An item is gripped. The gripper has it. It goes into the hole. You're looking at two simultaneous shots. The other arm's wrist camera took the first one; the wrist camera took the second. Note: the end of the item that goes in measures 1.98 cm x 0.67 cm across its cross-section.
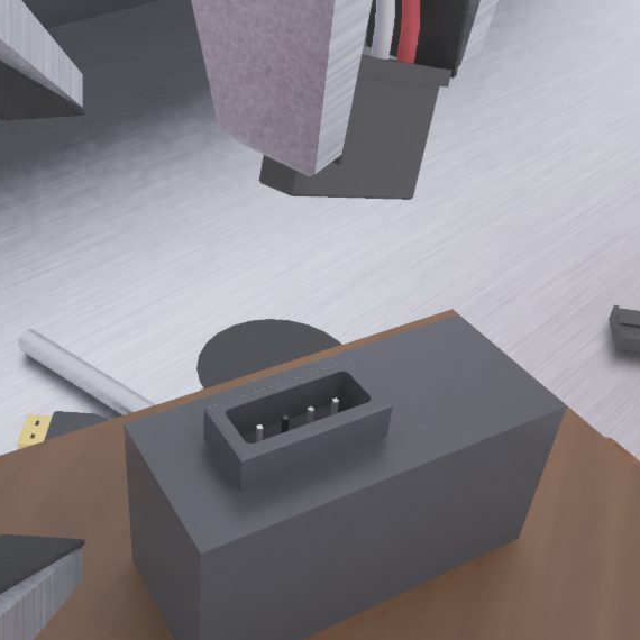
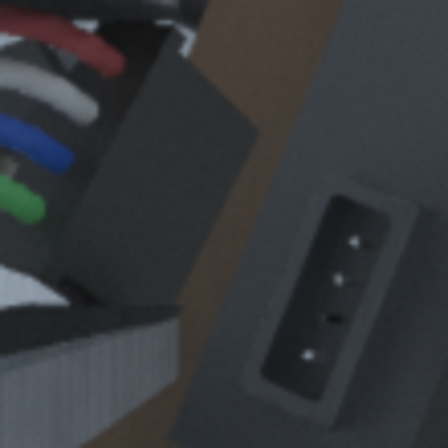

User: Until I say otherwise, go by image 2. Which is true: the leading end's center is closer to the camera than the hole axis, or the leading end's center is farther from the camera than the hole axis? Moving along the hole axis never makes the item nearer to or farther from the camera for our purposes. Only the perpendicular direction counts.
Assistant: farther
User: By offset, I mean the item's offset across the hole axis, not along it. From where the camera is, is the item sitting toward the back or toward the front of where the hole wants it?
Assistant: back
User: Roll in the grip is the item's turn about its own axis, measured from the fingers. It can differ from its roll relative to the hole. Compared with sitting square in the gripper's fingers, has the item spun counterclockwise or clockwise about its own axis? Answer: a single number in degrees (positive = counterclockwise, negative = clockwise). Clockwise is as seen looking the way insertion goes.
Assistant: -14
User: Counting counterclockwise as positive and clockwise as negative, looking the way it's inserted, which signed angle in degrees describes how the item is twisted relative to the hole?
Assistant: 5°
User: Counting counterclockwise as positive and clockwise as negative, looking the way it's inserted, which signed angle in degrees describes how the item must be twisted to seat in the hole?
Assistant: -5°
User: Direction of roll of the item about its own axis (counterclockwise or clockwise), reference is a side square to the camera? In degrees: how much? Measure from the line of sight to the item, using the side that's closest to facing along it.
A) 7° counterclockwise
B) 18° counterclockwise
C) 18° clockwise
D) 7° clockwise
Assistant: B
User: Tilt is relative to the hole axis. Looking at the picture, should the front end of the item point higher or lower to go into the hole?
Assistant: higher
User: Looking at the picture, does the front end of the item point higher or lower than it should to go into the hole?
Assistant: lower
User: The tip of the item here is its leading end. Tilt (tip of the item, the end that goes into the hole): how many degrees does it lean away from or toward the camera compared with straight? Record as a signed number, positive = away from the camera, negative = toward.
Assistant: -10°
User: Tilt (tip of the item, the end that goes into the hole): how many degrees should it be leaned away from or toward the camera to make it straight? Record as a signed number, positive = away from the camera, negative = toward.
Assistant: 10°
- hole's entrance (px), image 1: (299, 405)
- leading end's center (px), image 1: (338, 191)
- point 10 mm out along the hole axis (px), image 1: (305, 350)
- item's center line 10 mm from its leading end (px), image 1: (355, 107)
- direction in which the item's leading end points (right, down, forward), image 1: [-0.16, 0.93, 0.34]
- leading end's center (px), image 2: (180, 226)
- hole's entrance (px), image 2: (325, 297)
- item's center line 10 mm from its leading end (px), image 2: (116, 172)
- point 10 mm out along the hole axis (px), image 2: (287, 290)
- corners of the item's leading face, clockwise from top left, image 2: (202, 115), (264, 131), (157, 344), (95, 322)
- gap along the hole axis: 32.6 mm
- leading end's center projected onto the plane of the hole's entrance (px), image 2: (326, 261)
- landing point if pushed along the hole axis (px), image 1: (314, 392)
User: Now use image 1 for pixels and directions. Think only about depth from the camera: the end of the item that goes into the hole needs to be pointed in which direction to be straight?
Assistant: Away from the camera
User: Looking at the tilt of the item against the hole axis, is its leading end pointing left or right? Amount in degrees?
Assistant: 5° left
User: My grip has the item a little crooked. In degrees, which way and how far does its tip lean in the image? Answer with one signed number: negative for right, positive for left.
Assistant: 5°
